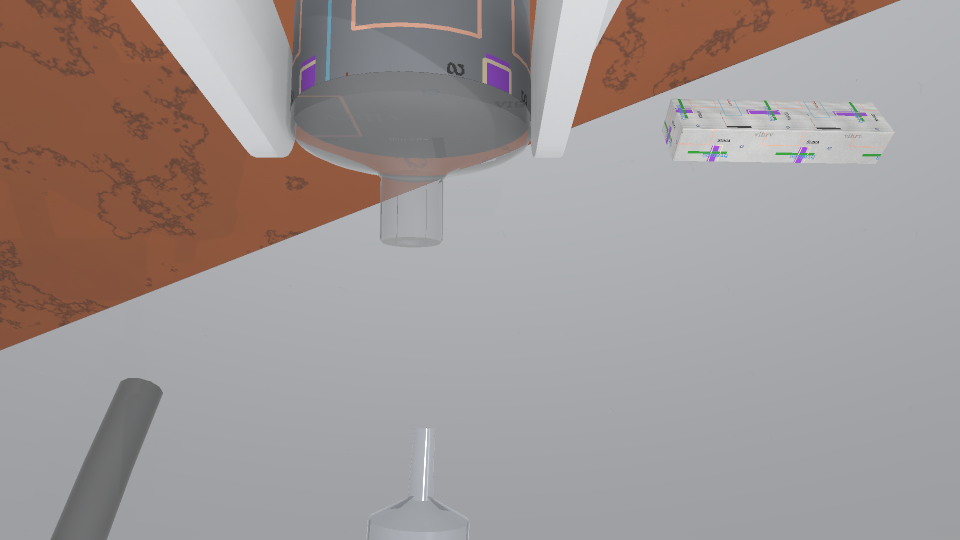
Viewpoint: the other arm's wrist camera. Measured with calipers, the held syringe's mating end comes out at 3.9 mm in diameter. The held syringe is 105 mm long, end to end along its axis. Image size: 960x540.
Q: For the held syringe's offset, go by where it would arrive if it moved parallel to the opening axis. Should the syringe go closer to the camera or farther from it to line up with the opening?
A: Farther
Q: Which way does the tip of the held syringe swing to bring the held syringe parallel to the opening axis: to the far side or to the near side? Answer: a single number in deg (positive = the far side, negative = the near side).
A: 0
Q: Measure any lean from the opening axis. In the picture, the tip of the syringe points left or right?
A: right
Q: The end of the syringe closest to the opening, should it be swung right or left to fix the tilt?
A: It should be swung left.
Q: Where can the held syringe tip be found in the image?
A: (424, 427)
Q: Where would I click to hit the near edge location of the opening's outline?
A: (411, 239)
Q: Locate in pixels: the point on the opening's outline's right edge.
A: (426, 242)
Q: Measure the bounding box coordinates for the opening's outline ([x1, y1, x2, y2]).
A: [396, 239, 426, 244]
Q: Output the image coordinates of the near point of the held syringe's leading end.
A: (424, 428)
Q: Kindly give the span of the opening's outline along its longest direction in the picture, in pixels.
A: 29
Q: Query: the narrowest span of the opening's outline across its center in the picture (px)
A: 5
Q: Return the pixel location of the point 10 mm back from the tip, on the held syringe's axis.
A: (420, 495)
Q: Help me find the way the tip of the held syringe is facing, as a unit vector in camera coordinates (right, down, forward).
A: [0.05, -0.99, 0.14]
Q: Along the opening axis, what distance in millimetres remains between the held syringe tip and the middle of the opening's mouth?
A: 30.5 mm
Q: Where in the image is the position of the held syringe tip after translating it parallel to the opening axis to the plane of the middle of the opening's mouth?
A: (426, 231)
